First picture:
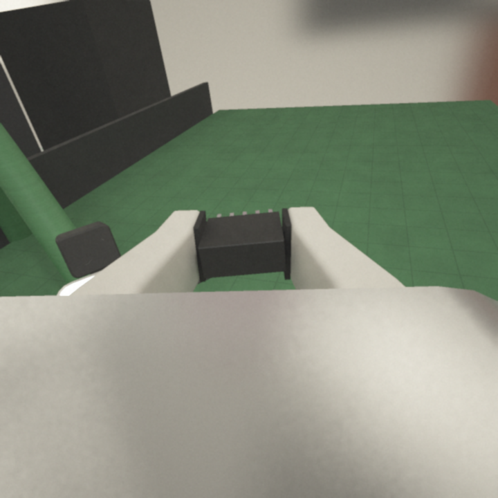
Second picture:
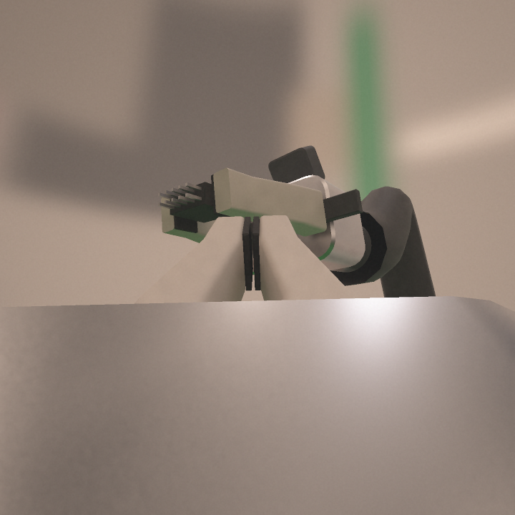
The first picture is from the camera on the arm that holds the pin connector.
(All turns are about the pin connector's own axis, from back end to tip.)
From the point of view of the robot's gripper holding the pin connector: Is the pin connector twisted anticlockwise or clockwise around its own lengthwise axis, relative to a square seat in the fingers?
anticlockwise
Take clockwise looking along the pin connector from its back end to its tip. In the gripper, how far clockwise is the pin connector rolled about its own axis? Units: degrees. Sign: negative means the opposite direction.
-4.1
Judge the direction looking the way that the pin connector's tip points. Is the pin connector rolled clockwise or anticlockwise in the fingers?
anticlockwise
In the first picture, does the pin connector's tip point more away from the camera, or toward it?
away
